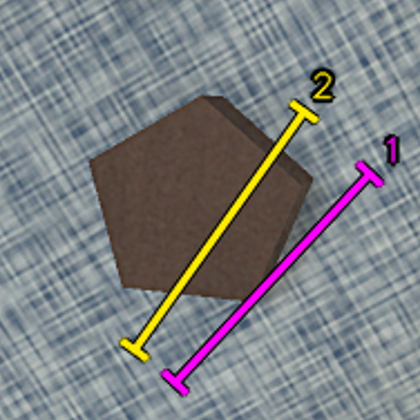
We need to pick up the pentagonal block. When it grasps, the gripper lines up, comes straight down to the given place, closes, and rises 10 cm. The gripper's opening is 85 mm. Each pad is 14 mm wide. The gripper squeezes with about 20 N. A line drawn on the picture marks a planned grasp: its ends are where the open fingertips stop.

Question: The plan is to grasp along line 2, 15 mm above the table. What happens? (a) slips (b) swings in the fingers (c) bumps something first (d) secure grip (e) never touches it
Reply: d
